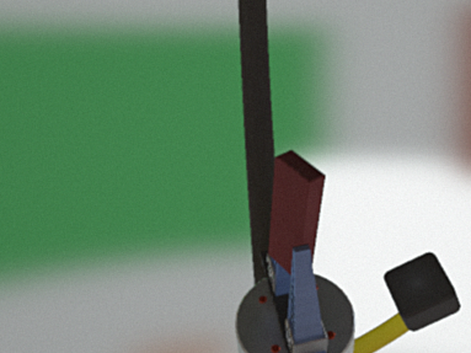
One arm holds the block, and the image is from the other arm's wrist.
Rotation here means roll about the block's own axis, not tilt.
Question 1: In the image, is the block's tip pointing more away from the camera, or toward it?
toward

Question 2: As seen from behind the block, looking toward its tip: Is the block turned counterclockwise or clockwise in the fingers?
clockwise

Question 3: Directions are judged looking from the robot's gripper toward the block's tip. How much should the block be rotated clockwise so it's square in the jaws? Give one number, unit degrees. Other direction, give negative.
-26
